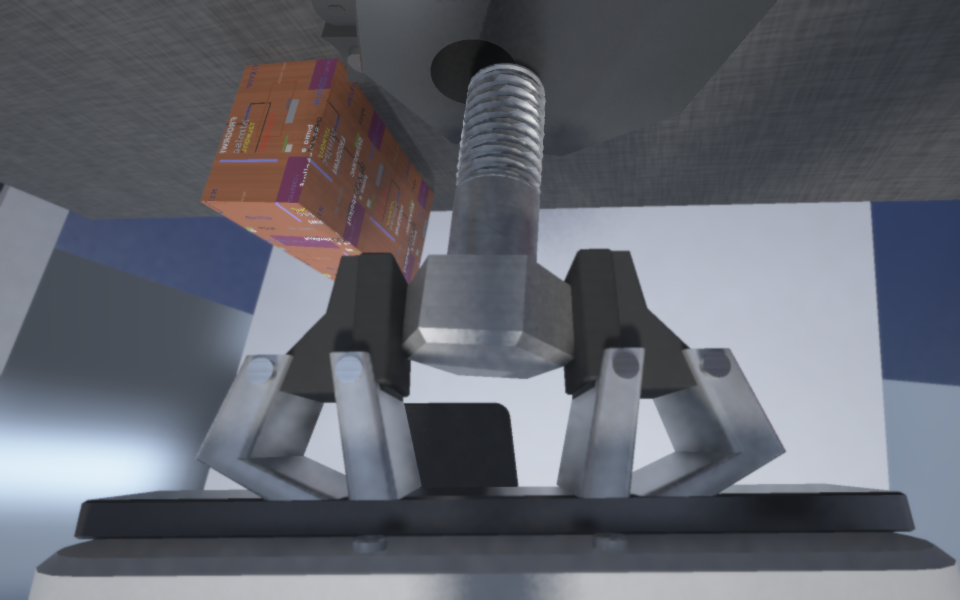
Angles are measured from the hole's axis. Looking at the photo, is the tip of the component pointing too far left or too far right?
It's pointing too far right.
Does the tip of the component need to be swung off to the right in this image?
No.
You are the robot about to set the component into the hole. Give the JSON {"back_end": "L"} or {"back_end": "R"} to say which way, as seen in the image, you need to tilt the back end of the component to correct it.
{"back_end": "R"}
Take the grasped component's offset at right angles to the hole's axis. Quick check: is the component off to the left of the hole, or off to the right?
It's off to the right.
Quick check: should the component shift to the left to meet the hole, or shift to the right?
It should shift to the left.
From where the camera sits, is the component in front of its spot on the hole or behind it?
behind
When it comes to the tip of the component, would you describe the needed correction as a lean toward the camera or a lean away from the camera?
Toward
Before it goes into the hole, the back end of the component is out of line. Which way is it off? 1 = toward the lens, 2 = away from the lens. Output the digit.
1
